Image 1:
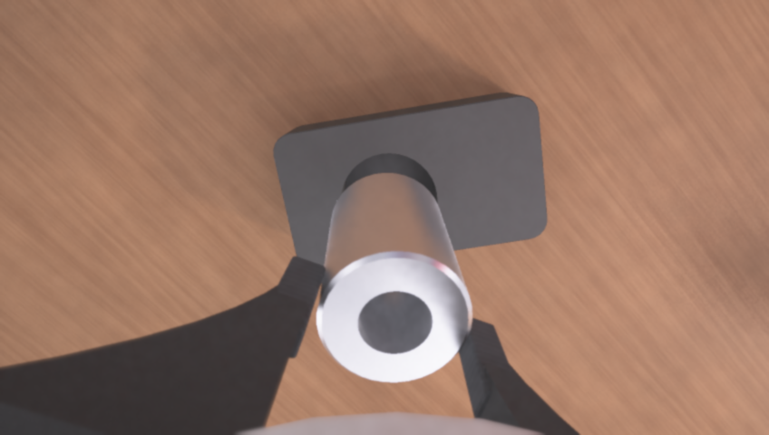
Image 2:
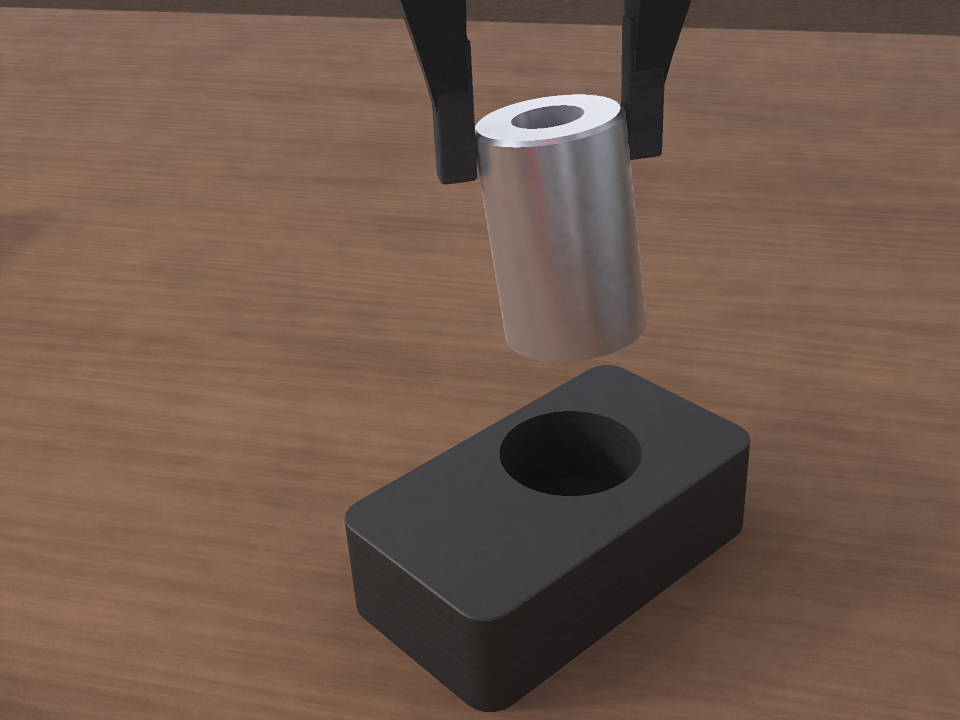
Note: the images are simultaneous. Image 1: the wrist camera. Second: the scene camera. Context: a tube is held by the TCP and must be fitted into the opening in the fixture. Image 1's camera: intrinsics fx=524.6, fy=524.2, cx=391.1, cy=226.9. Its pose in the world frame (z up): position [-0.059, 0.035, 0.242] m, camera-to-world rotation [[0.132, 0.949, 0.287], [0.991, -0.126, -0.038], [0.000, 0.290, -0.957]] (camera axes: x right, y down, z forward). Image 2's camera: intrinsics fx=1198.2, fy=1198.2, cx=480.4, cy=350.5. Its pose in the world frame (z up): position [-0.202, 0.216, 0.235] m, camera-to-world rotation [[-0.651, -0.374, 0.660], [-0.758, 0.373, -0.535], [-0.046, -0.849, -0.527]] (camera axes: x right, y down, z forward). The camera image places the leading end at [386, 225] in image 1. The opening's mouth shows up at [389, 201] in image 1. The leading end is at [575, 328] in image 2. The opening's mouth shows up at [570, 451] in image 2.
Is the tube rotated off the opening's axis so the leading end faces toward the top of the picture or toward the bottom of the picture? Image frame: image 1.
Up
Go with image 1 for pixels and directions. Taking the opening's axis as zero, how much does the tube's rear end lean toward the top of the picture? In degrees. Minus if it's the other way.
-7
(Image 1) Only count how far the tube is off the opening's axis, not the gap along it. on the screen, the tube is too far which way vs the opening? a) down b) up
b
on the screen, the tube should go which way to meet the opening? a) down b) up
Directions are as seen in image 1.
a
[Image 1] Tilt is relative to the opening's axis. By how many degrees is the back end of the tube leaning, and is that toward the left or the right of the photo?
3°, toward the right.
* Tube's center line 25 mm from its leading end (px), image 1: [389, 260]
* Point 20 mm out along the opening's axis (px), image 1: [388, 214]
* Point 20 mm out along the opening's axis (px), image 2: [569, 392]
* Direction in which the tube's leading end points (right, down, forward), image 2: [0.15, 0.88, 0.45]
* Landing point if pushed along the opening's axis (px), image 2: [576, 453]
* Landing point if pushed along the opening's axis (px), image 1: [387, 197]
